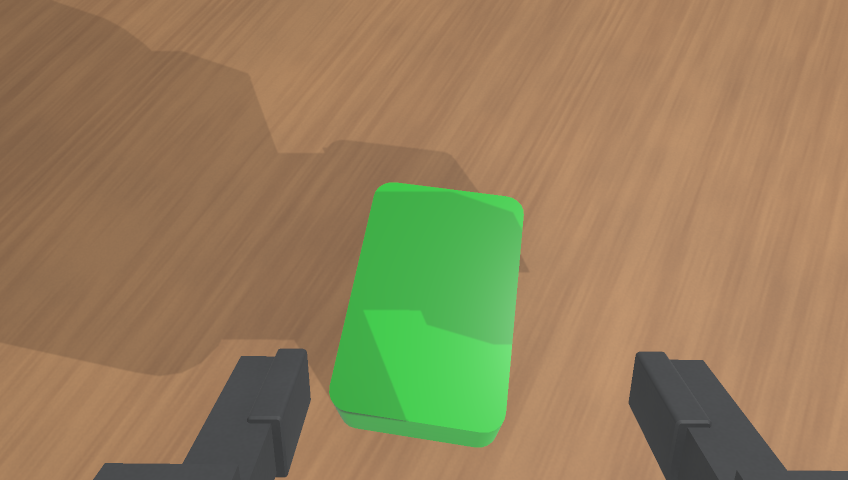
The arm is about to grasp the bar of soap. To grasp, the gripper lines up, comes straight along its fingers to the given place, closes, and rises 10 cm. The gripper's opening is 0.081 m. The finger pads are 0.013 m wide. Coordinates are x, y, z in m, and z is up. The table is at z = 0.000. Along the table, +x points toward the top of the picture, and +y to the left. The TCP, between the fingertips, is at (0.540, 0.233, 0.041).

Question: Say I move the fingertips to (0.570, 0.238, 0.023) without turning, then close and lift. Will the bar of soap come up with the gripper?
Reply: Yes.

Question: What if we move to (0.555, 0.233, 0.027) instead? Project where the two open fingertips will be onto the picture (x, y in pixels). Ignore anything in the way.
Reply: (322, 336) and (608, 338)

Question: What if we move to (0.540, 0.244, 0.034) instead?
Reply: (272, 382) and (581, 385)

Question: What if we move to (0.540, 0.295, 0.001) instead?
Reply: (131, 412) and (392, 414)
